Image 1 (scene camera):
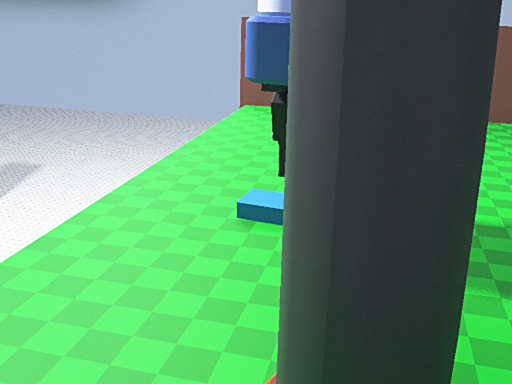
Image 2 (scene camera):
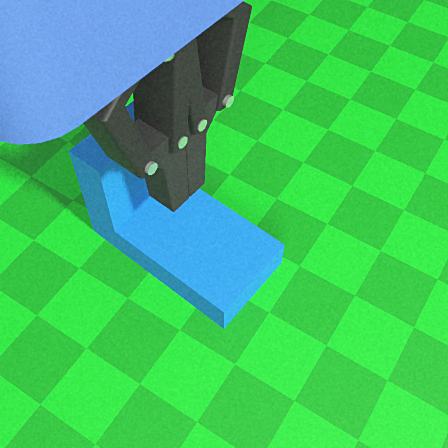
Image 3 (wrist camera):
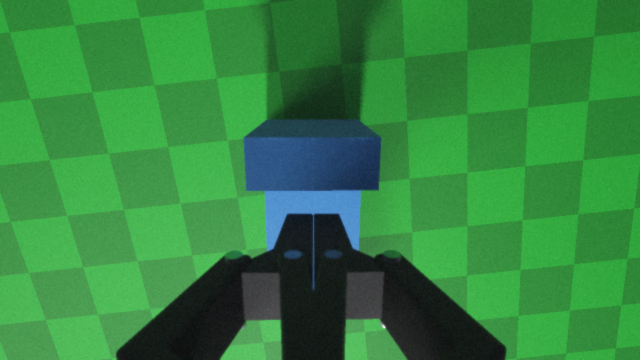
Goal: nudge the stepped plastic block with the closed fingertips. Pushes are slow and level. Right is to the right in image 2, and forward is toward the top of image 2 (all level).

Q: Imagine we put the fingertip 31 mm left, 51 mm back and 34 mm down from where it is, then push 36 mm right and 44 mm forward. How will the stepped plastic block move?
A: It slides, and turns counterclockwise by about 35° (seen from above).
